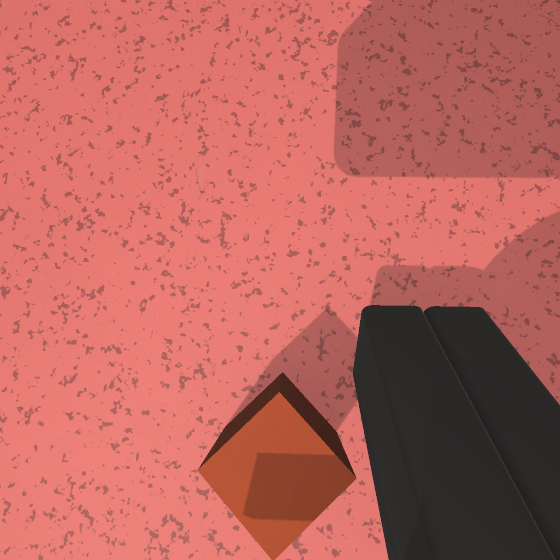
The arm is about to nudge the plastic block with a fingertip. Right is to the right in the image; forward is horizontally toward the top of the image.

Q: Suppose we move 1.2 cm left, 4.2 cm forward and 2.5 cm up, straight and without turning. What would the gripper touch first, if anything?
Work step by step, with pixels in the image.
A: Path of the gripper's tip: [413, 343] to [383, 114]
Height above the table: 1.1 cm to 3.6 cm
Nothing is in the way.
Answer: Nothing
